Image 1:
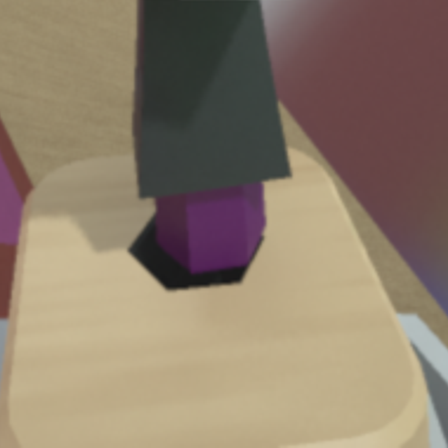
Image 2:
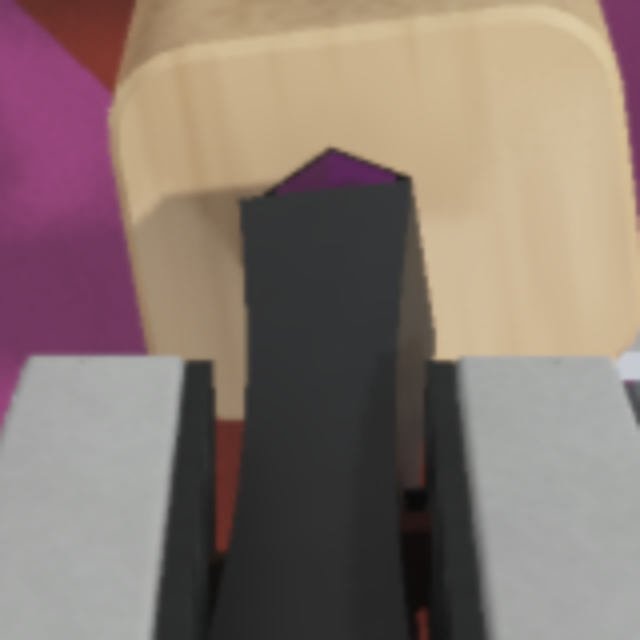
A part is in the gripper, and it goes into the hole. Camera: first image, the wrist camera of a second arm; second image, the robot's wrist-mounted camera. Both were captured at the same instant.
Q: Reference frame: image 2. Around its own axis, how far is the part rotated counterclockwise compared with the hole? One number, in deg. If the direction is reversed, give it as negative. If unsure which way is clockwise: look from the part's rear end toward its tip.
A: 0
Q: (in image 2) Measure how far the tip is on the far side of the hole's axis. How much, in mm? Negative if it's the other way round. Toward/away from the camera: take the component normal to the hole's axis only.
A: -1
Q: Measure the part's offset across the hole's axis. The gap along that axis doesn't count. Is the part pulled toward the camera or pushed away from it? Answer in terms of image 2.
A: pulled
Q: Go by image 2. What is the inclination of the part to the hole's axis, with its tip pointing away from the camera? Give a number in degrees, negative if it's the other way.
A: -3
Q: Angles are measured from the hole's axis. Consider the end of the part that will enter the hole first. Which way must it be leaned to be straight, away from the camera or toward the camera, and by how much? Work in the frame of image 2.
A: Away from the camera, 3°
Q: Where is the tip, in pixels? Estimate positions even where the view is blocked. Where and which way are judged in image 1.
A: (212, 238)
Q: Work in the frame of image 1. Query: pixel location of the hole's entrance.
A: (196, 244)
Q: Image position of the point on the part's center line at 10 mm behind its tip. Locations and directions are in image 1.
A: (202, 92)
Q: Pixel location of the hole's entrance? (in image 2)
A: (342, 223)
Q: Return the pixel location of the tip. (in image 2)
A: (341, 208)
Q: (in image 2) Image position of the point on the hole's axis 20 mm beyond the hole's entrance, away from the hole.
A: (341, 449)
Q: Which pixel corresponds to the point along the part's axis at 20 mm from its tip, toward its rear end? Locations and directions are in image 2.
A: (332, 448)
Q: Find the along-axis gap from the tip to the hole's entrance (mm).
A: 0
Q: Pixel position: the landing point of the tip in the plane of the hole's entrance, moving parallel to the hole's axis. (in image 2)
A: (341, 205)
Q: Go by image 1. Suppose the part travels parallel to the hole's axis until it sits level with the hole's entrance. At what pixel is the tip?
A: (212, 243)
